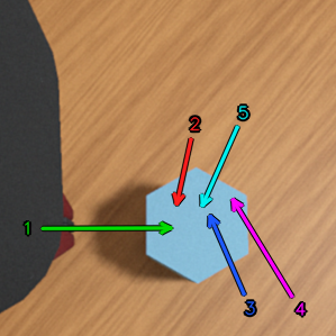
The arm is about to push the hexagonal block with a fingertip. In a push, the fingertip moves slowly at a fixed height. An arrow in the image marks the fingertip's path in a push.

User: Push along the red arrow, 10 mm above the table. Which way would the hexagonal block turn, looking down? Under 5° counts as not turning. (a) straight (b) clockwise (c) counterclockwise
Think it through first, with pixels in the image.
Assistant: The push goes from (191, 139) to (176, 203).
In the image, it goes mostly down.
The center of mass is at (192, 229).
The push's line passes left of the center of mass.
Pushing down, left of the center of mass, turns it counterclockwise.
Answer: c
